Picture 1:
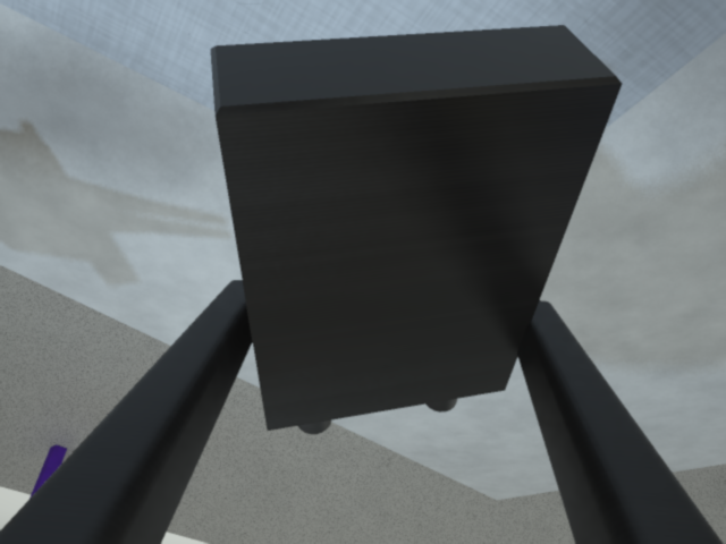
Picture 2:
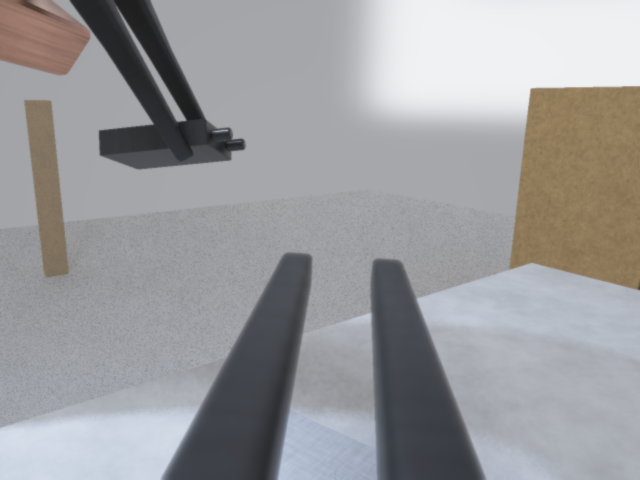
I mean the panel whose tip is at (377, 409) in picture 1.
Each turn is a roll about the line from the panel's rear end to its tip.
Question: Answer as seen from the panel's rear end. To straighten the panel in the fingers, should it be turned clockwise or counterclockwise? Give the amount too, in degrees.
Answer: clockwise, 16.5°
